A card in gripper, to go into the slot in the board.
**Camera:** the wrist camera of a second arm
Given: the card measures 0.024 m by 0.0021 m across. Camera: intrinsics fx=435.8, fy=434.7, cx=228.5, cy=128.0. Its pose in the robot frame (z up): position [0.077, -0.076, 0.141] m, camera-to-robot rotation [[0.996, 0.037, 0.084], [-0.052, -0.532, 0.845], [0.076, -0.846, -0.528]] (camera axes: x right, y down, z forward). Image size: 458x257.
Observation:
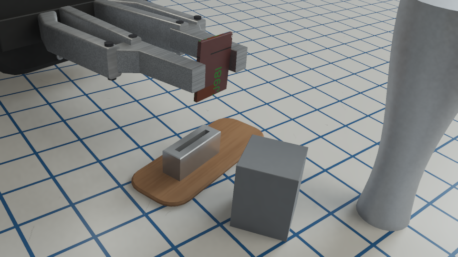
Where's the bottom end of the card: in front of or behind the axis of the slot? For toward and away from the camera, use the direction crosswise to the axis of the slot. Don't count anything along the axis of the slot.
Behind
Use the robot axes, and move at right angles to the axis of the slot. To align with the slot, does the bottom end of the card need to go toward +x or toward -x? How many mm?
-x, 8.3 mm
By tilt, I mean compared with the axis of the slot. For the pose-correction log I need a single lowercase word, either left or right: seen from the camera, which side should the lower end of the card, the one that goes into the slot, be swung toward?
right
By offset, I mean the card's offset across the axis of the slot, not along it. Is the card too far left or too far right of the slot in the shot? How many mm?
Right, 7.9 mm
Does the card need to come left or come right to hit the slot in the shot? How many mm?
Left, 7.9 mm
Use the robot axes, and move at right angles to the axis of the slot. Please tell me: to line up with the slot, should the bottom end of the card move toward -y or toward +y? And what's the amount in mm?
-y, 15.2 mm
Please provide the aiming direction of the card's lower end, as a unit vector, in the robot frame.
[-0.03, -0.01, -1.00]
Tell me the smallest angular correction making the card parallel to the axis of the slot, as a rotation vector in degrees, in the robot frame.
[0, -2, 0]
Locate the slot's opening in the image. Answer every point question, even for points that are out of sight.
[192, 140]
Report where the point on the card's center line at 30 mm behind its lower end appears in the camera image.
[215, 40]
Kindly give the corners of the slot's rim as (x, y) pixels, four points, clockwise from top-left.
[174, 149], [205, 129], [210, 131], [179, 151]
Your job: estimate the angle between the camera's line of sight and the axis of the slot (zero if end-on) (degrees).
56 degrees
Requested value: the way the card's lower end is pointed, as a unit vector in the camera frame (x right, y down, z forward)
[-0.11, 0.85, 0.52]
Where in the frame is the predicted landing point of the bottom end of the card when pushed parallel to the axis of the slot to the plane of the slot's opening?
[208, 125]
